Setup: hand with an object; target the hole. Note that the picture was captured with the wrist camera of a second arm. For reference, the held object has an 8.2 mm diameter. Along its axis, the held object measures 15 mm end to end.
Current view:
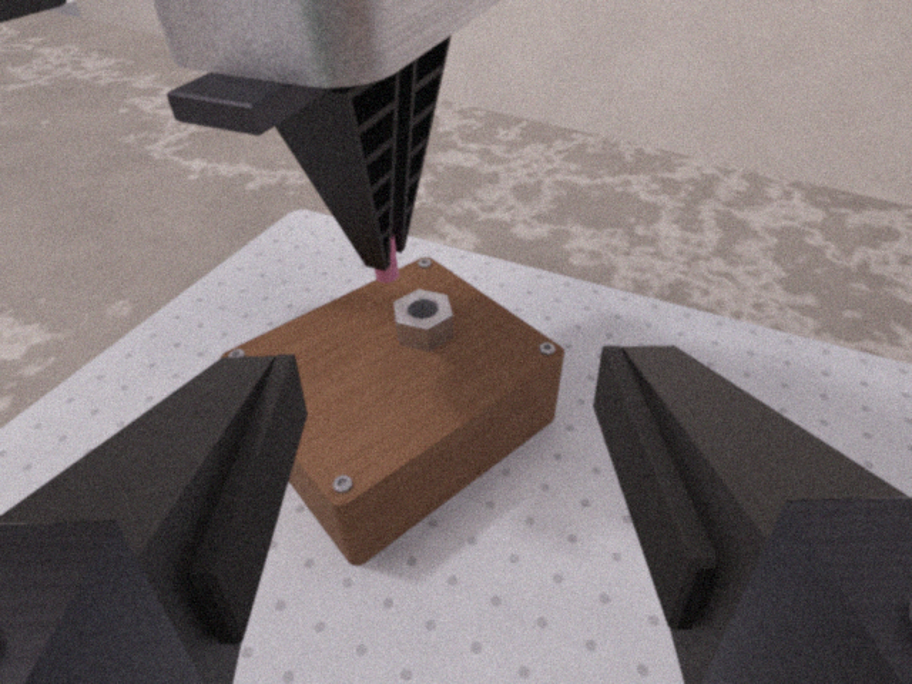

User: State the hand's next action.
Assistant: Shift the object 11.1 mm to the right and 7.8 mm nearer to the camera. Then slide it straight in.

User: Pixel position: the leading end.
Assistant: (387, 275)

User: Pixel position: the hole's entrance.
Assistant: (422, 307)

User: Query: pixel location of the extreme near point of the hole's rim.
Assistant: (423, 317)

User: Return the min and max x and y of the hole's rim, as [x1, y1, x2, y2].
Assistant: [406, 297, 438, 317]

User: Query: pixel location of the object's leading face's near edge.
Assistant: (387, 282)

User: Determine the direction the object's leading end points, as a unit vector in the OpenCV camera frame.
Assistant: [0.04, 0.74, 0.67]

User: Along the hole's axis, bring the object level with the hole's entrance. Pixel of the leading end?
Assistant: (389, 296)

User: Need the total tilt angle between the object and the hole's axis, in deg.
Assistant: 2 degrees
